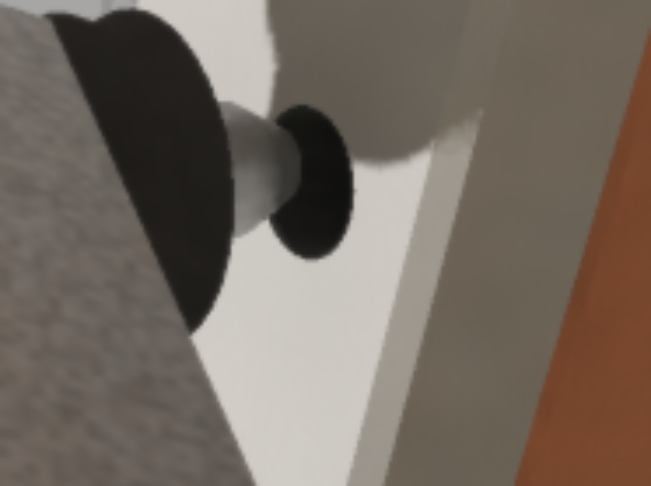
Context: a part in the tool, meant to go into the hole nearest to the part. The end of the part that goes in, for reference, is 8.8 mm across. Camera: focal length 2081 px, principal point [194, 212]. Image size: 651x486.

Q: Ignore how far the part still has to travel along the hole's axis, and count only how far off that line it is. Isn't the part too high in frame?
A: Yes
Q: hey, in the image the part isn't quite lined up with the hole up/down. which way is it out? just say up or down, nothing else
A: up
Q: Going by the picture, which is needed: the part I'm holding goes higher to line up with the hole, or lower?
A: lower
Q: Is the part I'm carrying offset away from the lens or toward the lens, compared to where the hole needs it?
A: It's offset away from the lens.
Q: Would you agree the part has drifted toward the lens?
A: No
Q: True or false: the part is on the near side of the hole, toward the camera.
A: False
